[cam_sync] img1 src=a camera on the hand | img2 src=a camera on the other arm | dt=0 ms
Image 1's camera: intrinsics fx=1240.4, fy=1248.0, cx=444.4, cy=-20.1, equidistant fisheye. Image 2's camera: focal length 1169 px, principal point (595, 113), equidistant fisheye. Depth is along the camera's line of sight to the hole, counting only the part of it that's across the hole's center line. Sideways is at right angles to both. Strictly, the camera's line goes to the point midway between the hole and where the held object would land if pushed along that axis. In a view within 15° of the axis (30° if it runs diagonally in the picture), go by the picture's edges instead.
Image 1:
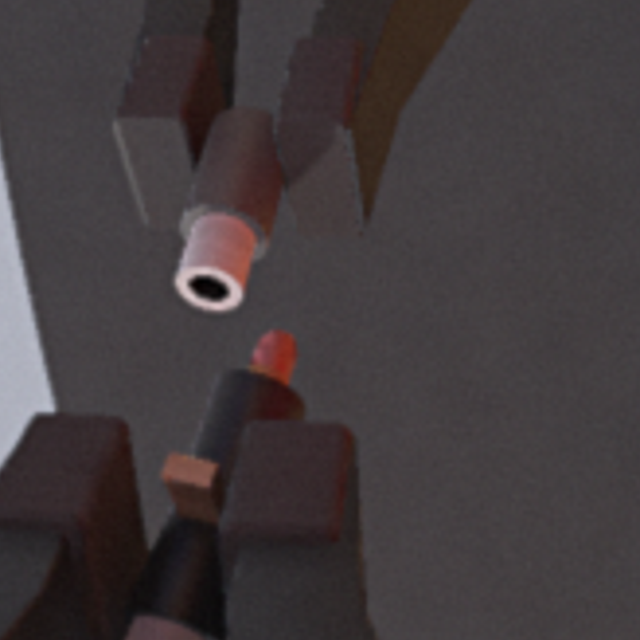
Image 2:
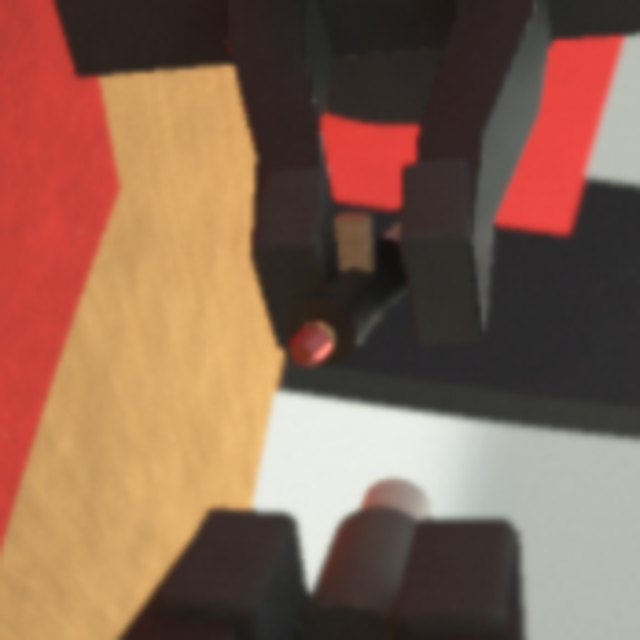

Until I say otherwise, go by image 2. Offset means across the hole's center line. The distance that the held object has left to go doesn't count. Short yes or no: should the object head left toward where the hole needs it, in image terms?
No
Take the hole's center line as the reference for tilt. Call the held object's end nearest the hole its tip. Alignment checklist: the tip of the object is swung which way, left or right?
left
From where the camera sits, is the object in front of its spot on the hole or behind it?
in front
